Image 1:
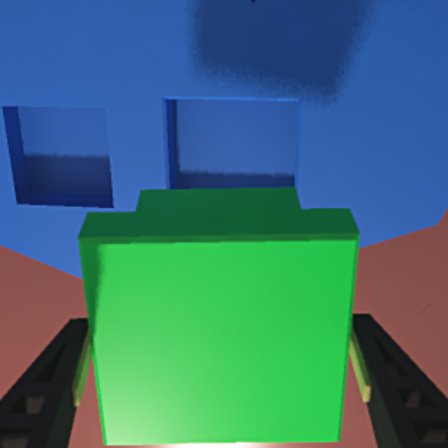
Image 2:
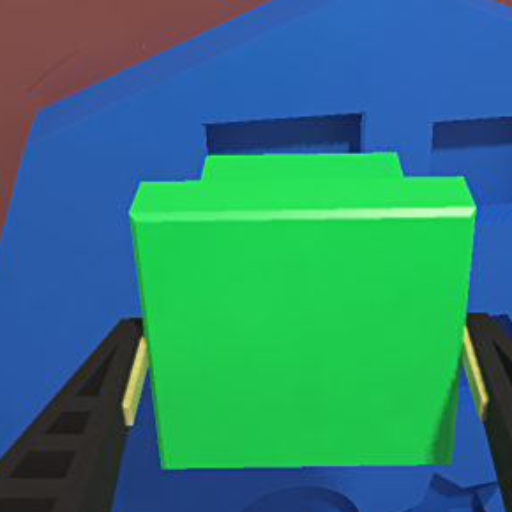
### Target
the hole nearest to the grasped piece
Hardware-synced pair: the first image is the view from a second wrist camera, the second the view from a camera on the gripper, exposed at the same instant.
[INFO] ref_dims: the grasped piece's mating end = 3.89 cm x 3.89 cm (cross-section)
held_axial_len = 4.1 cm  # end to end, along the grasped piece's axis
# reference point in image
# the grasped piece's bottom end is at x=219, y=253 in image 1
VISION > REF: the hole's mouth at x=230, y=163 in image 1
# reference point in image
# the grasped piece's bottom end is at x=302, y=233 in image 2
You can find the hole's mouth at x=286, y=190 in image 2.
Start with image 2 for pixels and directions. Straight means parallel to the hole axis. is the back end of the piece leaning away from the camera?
no
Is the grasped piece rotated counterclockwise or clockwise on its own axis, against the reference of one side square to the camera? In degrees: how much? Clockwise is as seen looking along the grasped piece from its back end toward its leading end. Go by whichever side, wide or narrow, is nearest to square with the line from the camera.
0 deg
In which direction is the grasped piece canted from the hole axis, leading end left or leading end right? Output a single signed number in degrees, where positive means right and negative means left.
7
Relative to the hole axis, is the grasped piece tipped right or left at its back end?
left
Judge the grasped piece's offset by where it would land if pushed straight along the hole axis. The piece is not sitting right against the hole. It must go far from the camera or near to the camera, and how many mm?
Far from the camera, by 11.2 mm.
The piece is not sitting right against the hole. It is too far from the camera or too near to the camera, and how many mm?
Too near to the camera, by 11.2 mm.
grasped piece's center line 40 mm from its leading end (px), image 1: x=220, y=348
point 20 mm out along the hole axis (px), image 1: x=222, y=187
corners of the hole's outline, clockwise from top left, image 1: x=164, y=99, x=297, y=102, x=293, y=224, x=170, y=219
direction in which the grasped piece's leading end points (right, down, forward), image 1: [0.00, -0.45, 0.89]
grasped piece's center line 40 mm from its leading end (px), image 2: x=304, y=349
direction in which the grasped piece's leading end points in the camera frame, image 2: [0.00, -0.45, 0.89]
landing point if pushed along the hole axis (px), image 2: x=280, y=153
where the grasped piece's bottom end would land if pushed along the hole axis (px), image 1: x=235, y=196
